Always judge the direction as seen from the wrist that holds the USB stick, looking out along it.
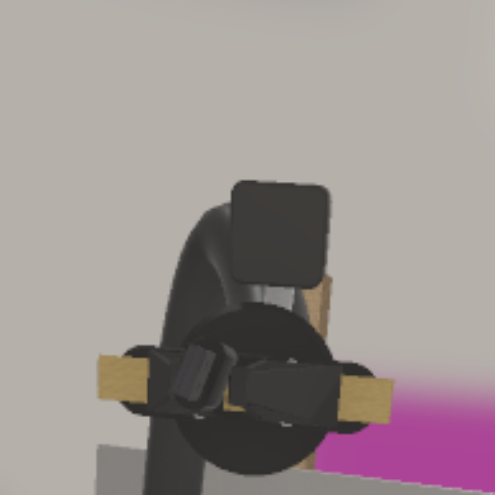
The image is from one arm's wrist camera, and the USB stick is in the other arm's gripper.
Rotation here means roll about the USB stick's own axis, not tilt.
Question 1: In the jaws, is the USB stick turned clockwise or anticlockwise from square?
Anticlockwise
